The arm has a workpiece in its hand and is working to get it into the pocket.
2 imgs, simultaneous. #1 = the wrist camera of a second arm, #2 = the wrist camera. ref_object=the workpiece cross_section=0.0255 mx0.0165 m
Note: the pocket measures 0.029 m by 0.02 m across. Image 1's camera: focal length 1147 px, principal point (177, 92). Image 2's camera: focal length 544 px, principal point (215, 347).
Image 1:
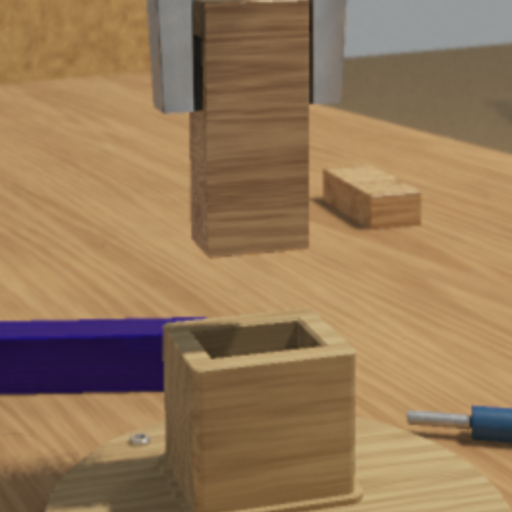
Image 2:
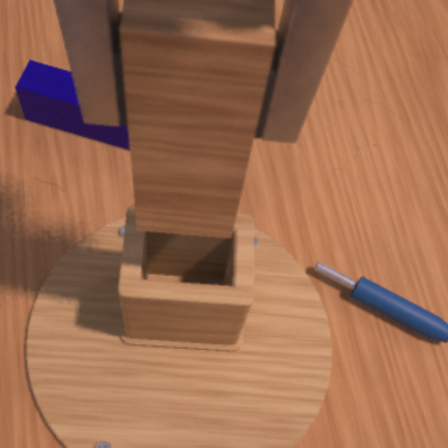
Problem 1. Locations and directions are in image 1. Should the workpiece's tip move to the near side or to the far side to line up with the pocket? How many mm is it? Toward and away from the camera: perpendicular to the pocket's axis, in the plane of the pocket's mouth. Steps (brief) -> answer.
Image 1: tip at (248, 244), pocket at (256, 336)
Image 2: tip at (186, 208), pocket at (188, 253)
Let g be the gap along the axis, d the offset away from image 1's camera, and s the offset to the right in image 1
s ≈ -1.8 mm
In image 1 it looks 22.4 mm out along the axis: 0.93 g + 0.36 d = 22.4
In image 2 it looks 11.9 mm out along the axis: 0.49 g + 0.84 d - 0.25 s = 11.9
Solving: g = 24.3 mm, d = -0.5 mm
Answer: far side, 0.5 mm
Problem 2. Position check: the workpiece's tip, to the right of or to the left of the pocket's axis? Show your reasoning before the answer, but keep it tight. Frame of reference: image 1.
Tip at (248, 244), pocket at (256, 336)
Gap along the axis ≈ 24.3 mm
Pushed straight in, it lands at (249, 337)
Its miss has a component of 7.0 px left
Scale that way ≈ 3.96 px/mm
Offset = 7.0 / 3.96 = 1.8 mm
Answer: left
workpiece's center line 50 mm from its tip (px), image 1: (247, 45)
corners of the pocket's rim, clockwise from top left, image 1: (191, 329), (297, 317), (324, 344), (212, 357)
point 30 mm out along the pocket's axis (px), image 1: (255, 222)
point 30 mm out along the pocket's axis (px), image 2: (193, 197)
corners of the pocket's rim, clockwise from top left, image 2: (145, 222), (235, 229), (233, 285), (140, 278)
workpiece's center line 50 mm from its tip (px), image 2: (196, 57)
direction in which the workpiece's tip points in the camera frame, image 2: [-0.09, 0.33, 0.94]
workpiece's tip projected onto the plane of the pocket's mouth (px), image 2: (183, 252)
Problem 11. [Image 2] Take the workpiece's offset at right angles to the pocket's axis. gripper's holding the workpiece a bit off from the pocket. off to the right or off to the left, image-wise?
to the left
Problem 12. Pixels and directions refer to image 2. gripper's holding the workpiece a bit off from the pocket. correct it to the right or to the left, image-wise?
to the right
